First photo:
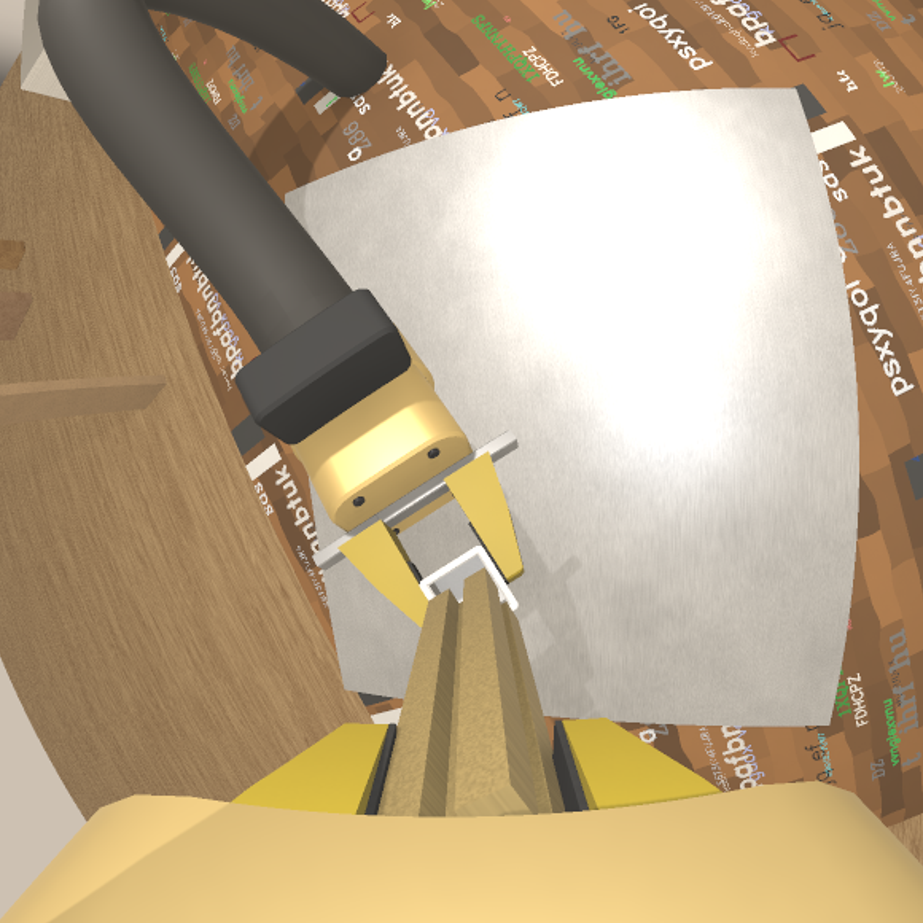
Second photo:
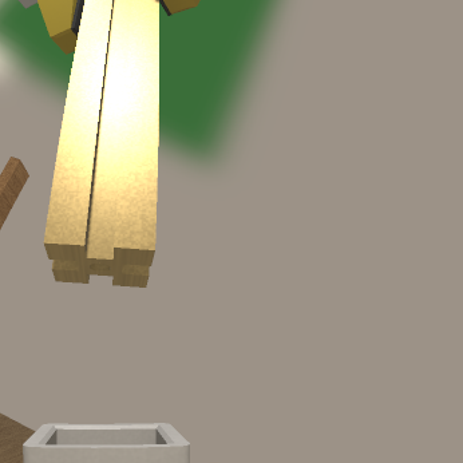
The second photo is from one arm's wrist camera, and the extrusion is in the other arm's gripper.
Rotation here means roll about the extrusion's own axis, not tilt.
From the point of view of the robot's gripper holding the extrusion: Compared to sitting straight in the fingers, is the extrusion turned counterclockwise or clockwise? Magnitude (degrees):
Counterclockwise, 30°
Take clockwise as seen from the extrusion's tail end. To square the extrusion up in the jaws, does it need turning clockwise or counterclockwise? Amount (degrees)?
Clockwise, 30°
